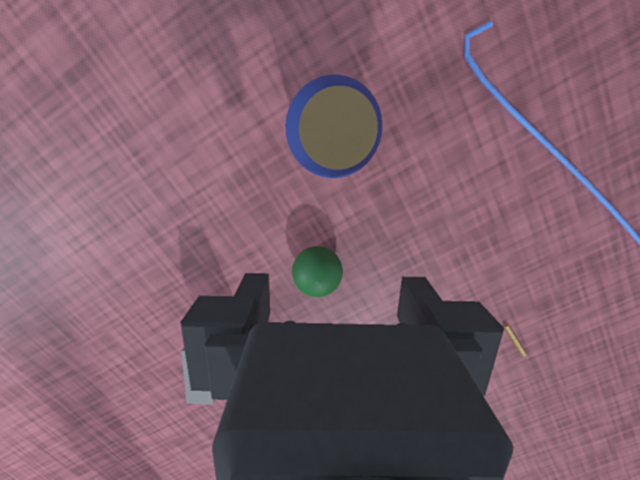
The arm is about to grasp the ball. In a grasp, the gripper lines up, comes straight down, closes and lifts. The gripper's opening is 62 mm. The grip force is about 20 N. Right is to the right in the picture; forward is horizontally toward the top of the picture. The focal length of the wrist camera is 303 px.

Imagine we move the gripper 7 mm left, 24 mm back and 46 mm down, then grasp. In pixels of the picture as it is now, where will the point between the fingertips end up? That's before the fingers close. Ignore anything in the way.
(319, 290)

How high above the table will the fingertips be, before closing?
46 mm

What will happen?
The fingers miss it, and close on air.
